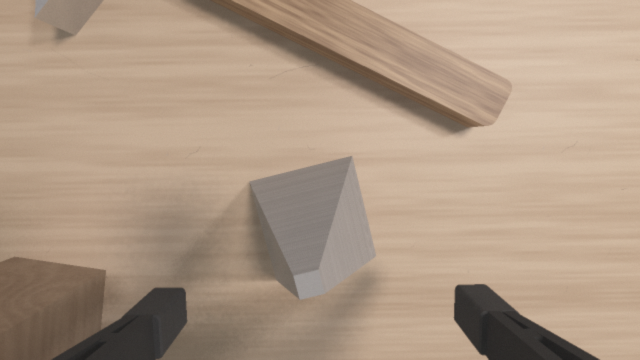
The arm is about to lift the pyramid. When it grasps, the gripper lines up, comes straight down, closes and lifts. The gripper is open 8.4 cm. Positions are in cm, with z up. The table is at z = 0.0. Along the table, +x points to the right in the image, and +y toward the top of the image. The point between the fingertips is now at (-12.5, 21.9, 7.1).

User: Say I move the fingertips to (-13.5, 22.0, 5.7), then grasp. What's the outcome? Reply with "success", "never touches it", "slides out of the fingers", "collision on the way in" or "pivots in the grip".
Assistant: success

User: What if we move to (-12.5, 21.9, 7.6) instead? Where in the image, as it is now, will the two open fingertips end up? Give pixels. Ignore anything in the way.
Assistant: (180, 314) and (460, 311)

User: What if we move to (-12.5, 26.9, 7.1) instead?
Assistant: (179, 145) and (460, 143)

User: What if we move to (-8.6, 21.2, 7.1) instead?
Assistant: (310, 326) and (574, 324)
